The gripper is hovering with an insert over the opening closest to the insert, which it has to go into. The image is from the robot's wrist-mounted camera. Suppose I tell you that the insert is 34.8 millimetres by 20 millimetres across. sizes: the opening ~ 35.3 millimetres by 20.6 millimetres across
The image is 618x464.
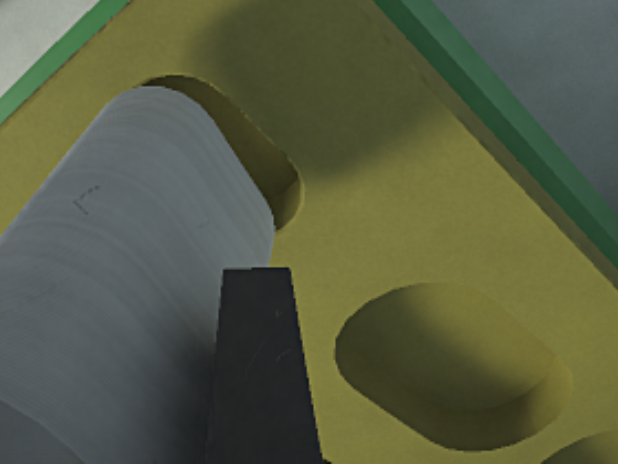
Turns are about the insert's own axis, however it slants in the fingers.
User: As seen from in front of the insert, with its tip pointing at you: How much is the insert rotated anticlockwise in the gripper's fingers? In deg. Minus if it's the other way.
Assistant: -27

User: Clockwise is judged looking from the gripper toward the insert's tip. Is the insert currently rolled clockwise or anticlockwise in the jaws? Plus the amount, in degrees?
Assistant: anticlockwise, 27 degrees

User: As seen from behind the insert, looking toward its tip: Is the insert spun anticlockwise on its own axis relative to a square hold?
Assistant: yes

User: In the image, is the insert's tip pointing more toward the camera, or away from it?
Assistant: away

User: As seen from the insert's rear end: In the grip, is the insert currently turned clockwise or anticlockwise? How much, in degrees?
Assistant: anticlockwise, 27 degrees
